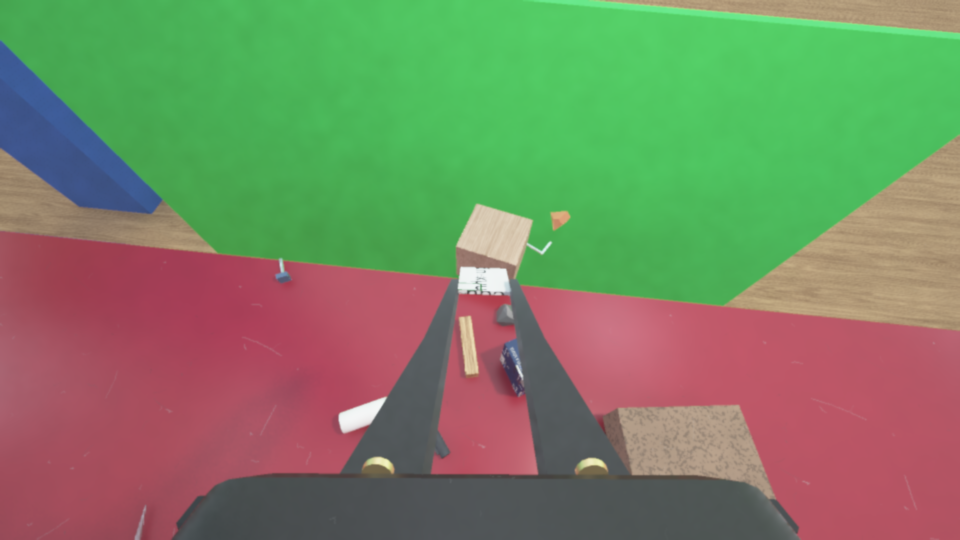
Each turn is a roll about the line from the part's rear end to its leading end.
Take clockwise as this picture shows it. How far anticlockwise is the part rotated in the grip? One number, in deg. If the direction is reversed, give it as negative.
-3
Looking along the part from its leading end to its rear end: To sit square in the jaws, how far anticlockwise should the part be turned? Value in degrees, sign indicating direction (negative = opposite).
-3
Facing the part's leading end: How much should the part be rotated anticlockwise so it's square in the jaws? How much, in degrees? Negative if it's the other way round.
-3
